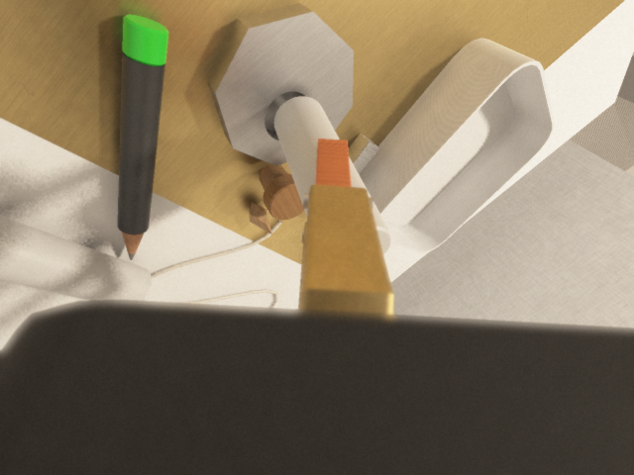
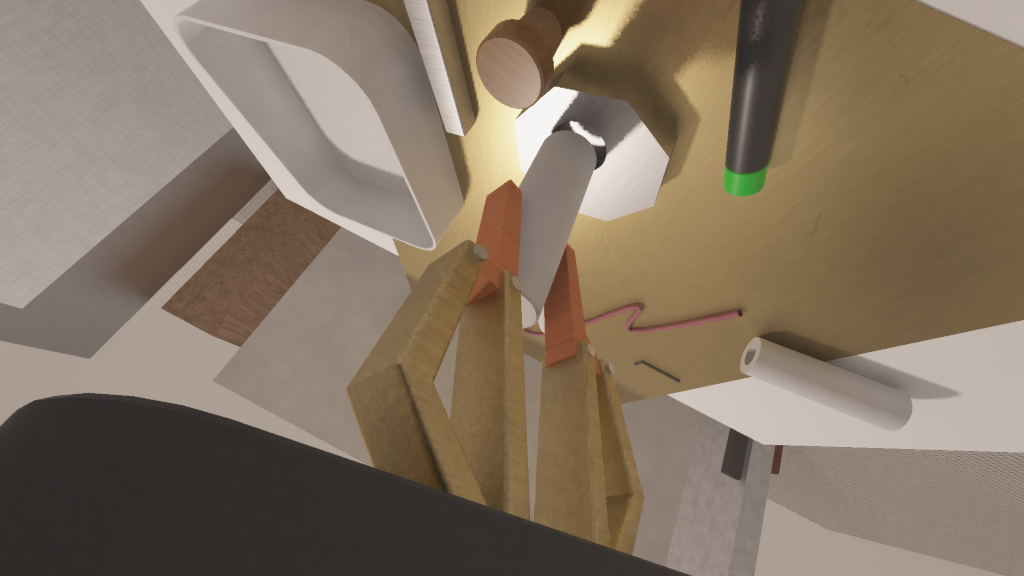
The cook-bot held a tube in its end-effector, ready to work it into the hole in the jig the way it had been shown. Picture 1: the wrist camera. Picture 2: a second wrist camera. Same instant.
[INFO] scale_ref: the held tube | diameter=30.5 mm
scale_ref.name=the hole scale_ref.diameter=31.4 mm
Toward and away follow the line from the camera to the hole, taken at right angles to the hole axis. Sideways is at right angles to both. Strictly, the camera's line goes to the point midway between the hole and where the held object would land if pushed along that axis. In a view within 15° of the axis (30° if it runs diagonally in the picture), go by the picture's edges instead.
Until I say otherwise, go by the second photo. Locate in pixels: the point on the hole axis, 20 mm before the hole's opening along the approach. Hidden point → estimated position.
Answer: [562, 174]
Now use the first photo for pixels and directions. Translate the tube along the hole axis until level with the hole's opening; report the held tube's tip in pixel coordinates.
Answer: [295, 116]
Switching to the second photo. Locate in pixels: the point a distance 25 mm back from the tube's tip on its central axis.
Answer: [554, 186]
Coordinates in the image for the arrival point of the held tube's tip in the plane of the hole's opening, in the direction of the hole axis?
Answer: [571, 150]
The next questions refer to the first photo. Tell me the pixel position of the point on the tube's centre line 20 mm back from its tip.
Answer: [308, 140]
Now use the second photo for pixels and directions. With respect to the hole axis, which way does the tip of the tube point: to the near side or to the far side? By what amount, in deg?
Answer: Far side, 11.2 degrees
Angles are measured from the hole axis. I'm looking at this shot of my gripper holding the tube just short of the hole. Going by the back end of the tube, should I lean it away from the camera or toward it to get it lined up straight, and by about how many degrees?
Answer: Away from the camera, 11.2°
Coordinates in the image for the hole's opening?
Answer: [577, 148]
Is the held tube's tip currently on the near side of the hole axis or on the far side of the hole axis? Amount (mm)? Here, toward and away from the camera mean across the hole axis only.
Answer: Far side, 3.5 mm
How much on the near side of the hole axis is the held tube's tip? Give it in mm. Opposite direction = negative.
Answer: -3.5
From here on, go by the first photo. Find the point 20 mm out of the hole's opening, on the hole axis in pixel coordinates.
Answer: [303, 134]
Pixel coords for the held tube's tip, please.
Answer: [299, 120]
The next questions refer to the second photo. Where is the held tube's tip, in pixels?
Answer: [567, 158]
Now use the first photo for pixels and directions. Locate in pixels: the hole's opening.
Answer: [289, 117]
